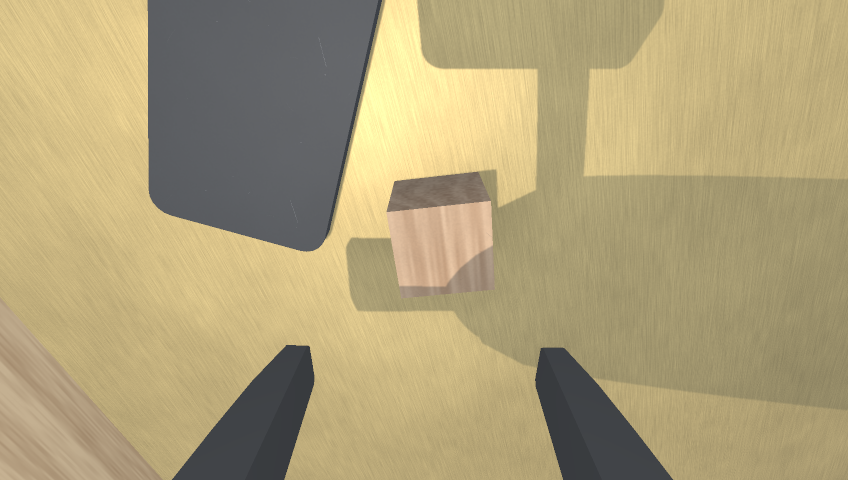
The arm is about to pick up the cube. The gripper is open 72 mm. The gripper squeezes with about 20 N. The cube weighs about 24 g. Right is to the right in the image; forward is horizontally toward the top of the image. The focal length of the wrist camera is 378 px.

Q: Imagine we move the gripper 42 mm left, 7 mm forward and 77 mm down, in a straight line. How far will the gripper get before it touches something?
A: About 36 mm

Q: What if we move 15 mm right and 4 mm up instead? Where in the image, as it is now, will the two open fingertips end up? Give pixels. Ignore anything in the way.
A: (356, 370) and (588, 372)

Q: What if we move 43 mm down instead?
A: (340, 287) and (510, 288)

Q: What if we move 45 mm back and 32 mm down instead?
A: (344, 387) and (505, 388)

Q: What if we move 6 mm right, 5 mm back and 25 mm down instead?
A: (346, 323) and (533, 325)
